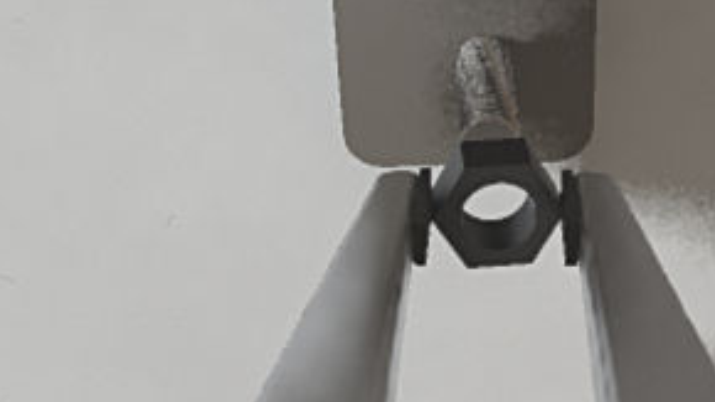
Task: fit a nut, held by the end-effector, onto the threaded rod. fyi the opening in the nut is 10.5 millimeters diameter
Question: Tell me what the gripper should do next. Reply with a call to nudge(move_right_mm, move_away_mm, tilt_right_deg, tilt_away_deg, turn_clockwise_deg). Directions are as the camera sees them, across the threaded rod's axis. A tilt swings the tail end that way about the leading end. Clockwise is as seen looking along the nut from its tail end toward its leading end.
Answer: nudge(0.0, 0.0, -4, -1, 0)

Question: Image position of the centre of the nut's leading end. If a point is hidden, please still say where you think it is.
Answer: (492, 188)

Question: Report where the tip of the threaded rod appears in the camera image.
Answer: (489, 145)

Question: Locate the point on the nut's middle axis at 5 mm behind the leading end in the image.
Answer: (496, 205)

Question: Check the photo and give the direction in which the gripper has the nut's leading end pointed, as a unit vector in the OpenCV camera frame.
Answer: [-0.13, -0.43, 0.89]

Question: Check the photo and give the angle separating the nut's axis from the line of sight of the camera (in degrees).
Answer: 29°

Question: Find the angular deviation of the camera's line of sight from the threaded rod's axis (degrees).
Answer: 26°

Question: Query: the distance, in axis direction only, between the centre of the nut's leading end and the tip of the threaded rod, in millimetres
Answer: 13.8 mm

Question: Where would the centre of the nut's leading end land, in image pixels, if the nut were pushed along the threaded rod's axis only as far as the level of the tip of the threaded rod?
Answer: (489, 145)

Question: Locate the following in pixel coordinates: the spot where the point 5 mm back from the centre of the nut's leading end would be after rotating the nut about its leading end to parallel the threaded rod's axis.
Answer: (493, 205)

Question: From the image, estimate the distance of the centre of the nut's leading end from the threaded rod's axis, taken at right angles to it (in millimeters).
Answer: 0.0 mm
